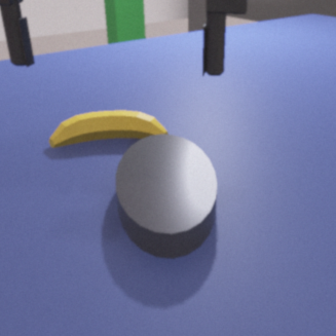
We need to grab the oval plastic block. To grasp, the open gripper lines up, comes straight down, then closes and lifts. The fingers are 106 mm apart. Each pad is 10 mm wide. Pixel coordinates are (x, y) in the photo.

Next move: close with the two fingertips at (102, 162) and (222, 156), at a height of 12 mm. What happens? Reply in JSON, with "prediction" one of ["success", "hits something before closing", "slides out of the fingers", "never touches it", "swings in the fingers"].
{"prediction": "success"}
